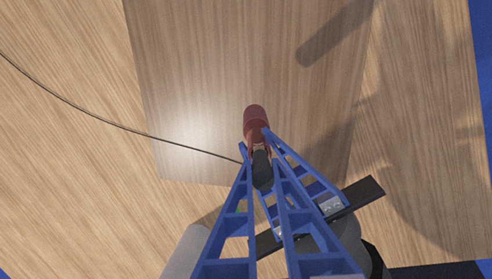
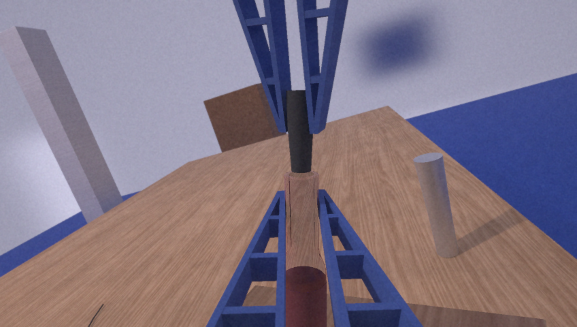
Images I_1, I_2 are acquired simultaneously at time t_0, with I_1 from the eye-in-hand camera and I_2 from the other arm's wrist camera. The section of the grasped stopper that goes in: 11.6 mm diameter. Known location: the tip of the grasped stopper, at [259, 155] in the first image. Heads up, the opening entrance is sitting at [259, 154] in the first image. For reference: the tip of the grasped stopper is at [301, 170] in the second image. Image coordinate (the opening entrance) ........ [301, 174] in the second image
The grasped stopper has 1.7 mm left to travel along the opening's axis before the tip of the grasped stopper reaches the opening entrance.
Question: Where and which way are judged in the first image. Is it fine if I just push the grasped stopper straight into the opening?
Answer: Yes. It's lined up and straight, so guide it straight in.
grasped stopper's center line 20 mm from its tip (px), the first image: [261, 168]
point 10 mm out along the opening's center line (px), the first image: [260, 160]
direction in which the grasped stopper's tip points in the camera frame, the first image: [-0.01, -0.32, 0.95]
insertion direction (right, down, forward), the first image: [-0.01, -0.32, 0.95]
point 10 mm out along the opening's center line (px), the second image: [300, 153]
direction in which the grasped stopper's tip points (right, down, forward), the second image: [0.03, 0.97, 0.24]
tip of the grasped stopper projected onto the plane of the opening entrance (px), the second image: [301, 174]
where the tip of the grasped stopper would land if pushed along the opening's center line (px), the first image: [259, 154]
